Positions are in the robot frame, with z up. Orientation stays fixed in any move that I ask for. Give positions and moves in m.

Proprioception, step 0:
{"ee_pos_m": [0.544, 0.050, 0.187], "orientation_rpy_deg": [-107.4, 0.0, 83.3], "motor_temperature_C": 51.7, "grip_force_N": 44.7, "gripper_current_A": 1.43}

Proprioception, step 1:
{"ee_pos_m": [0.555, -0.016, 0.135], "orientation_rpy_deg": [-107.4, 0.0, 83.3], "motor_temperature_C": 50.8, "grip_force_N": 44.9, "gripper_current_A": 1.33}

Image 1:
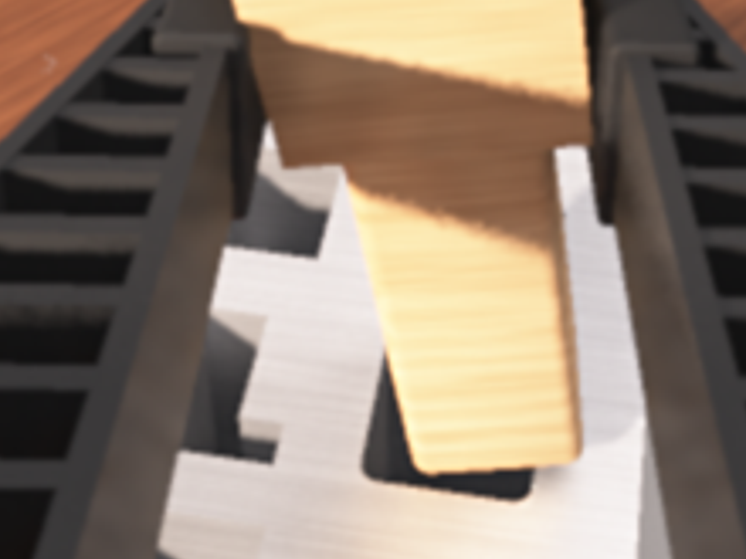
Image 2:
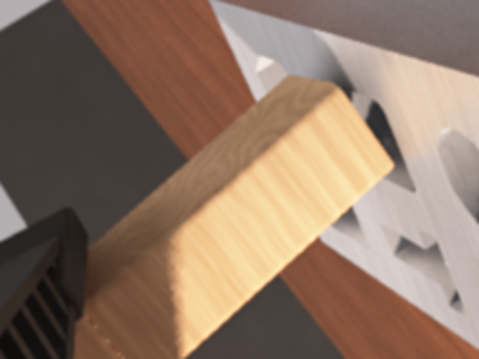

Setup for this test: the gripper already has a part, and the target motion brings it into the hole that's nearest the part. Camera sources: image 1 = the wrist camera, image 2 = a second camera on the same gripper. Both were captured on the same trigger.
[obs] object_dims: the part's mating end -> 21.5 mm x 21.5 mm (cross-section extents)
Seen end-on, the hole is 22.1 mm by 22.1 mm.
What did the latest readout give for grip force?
44.9 N
